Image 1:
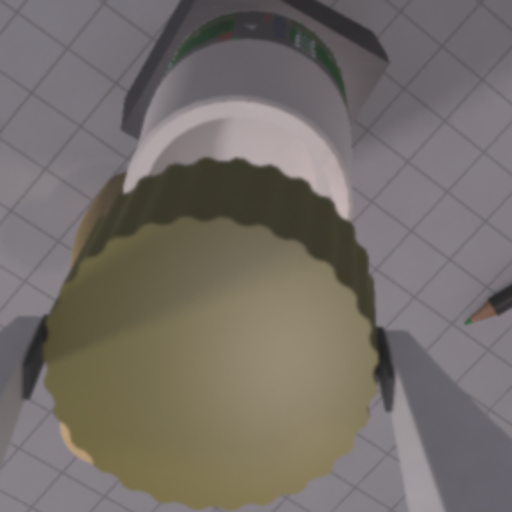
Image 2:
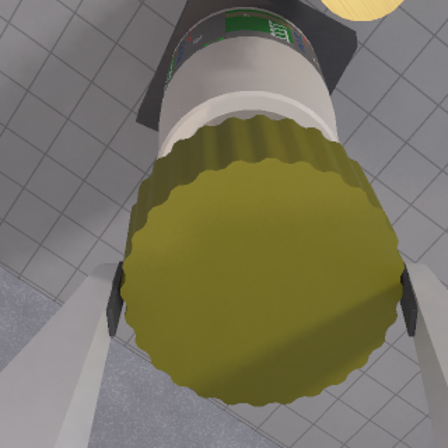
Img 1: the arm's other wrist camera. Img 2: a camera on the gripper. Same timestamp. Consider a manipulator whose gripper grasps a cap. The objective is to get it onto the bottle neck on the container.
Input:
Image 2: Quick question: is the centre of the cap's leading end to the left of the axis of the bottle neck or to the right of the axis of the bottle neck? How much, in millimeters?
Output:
0 mm
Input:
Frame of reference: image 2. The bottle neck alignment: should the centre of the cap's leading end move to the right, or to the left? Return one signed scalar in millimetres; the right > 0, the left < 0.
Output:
0
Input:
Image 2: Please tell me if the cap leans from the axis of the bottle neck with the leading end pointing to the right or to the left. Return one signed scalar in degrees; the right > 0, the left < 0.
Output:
-2.3
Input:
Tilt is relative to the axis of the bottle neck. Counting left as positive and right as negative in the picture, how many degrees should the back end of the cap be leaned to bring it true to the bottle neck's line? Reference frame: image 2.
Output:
2.3°
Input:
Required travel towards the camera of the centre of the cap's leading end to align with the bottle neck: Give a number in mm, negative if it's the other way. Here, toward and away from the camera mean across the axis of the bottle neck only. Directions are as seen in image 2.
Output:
-4
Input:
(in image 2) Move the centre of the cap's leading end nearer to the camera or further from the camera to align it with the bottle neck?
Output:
Further
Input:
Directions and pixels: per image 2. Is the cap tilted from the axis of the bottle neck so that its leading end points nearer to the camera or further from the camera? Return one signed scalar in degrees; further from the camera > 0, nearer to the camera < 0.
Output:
2.0
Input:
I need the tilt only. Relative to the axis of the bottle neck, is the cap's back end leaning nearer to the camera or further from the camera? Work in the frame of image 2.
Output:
Nearer
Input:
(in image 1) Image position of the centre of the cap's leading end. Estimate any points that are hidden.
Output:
(226, 294)
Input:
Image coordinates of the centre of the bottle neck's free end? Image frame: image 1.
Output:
(237, 207)
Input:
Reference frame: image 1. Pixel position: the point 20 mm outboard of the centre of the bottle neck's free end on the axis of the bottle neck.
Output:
(232, 243)
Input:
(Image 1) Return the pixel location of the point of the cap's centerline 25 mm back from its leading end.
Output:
(210, 365)
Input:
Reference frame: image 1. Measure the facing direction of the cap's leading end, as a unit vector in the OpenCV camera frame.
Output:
[0.03, -0.31, 0.95]
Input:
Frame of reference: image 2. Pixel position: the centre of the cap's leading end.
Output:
(255, 236)
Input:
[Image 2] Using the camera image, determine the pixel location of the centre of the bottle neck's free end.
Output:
(251, 185)
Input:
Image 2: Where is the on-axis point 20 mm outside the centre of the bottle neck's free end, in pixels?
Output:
(253, 218)
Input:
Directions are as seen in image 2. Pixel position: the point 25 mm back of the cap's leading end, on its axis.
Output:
(263, 288)
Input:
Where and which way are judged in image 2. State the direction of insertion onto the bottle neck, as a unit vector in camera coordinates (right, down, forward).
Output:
[-0.04, -0.51, 0.86]
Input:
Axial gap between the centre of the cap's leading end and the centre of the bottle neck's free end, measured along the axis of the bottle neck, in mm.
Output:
36 mm
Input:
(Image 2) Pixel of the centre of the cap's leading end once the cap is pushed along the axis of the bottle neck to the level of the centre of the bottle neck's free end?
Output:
(251, 173)
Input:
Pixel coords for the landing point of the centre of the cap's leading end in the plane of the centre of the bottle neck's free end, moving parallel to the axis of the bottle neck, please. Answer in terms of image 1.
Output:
(236, 221)
